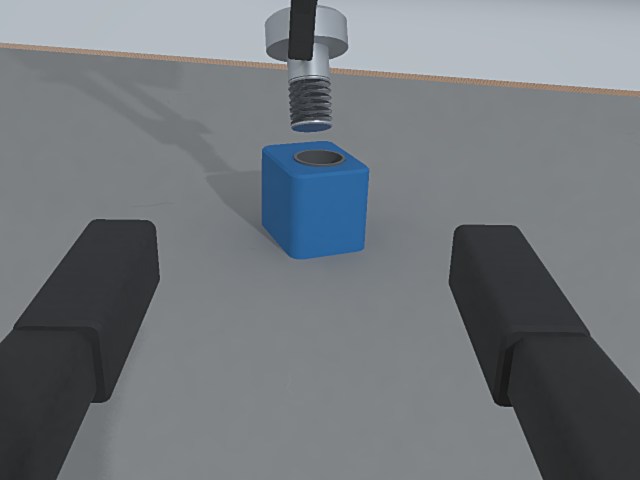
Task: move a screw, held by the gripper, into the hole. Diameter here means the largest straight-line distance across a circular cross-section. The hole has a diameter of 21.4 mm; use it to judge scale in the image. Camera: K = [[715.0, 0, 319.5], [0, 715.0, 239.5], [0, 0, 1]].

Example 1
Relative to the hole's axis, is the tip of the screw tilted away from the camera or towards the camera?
towards
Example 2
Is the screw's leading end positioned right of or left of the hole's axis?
left
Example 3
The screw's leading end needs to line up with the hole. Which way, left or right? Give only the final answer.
right
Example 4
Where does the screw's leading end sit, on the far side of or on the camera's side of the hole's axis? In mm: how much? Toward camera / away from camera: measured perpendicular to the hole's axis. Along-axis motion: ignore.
camera's side, 1 mm
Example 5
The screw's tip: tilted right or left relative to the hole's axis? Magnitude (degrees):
right, 5°
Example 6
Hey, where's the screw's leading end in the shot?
(311, 127)
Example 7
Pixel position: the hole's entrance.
(319, 156)
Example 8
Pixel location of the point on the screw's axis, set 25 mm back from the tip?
(308, 74)
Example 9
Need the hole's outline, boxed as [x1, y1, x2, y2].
[296, 150, 342, 163]
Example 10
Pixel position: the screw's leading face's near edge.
(310, 123)
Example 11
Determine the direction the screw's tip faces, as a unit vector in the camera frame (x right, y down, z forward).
[0.06, 1.00, -0.06]
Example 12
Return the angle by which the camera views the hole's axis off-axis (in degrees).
73°
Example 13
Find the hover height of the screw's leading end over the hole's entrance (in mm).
14 mm
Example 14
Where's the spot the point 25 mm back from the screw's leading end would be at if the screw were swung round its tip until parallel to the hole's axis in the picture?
(313, 72)
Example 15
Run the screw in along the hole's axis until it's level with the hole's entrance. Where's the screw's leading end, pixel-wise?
(310, 157)
